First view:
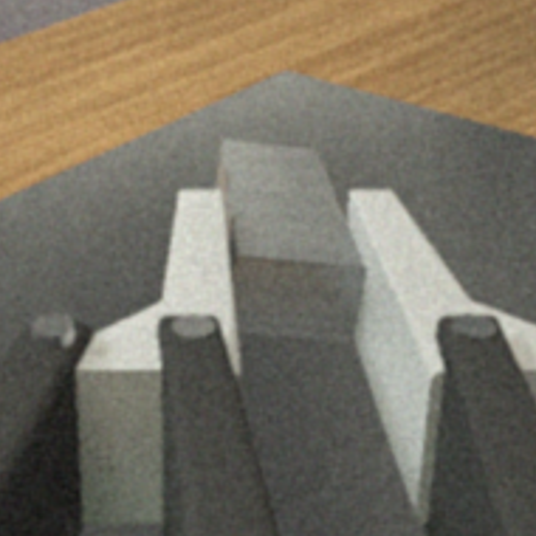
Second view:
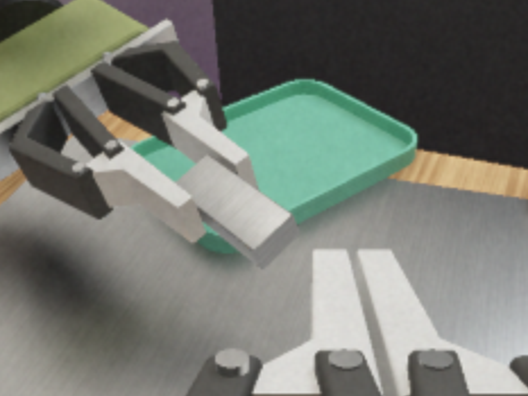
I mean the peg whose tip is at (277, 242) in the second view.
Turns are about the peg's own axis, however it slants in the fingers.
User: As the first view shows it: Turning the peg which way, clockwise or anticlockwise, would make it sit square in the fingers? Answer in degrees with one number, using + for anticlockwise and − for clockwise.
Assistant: +6.4

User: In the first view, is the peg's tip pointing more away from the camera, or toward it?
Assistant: Away

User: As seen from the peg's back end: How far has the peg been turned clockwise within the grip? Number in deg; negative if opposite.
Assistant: +6.4

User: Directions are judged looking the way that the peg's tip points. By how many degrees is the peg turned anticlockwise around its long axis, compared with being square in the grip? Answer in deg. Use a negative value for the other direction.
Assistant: -6.4
